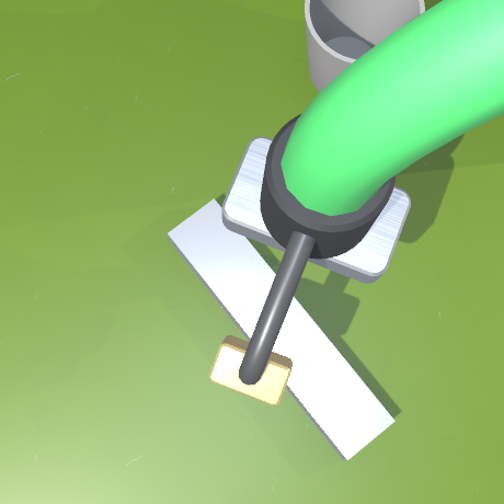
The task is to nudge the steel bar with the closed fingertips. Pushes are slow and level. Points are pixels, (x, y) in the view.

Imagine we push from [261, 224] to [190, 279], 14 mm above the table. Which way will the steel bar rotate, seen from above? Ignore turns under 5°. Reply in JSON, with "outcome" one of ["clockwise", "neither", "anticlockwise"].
{"outcome": "anticlockwise"}
